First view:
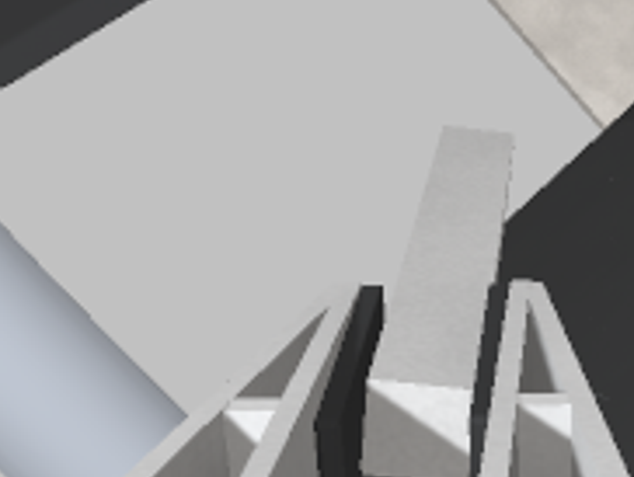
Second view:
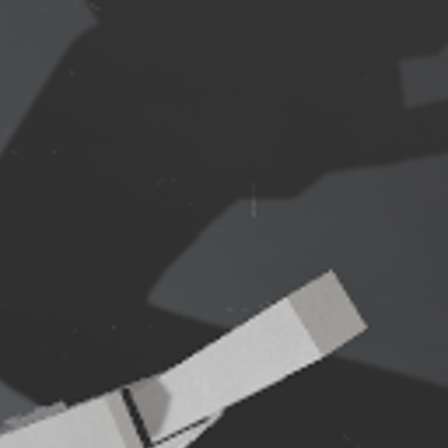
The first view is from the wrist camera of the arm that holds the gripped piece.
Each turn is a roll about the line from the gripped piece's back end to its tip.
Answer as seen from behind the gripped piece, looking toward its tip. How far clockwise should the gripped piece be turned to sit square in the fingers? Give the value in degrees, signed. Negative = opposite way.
-8
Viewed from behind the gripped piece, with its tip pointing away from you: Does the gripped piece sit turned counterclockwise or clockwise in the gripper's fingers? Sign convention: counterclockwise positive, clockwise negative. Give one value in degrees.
-8
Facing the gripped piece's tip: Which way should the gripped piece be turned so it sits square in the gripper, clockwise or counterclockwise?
Clockwise
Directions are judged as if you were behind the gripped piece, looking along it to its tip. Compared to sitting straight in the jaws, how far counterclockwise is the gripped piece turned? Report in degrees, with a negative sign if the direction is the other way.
-8
